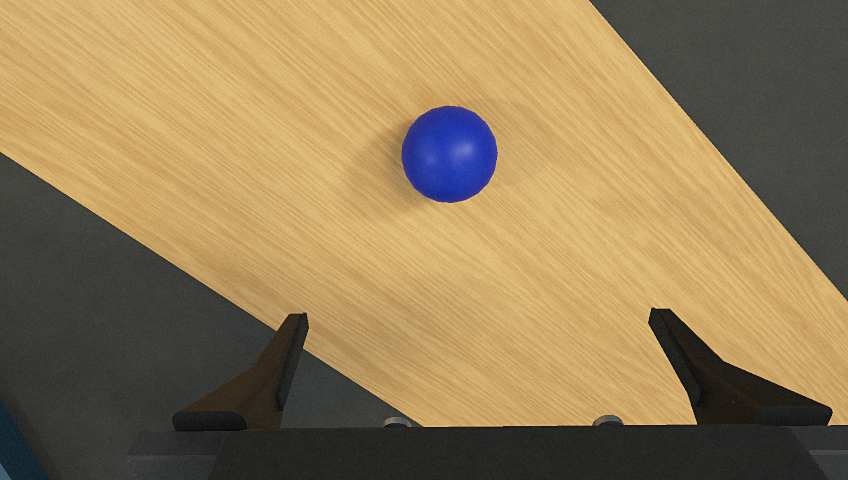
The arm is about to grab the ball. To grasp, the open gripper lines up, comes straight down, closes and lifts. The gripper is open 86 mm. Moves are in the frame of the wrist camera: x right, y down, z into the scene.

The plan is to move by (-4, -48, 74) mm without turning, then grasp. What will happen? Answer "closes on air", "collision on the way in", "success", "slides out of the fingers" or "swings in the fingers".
success
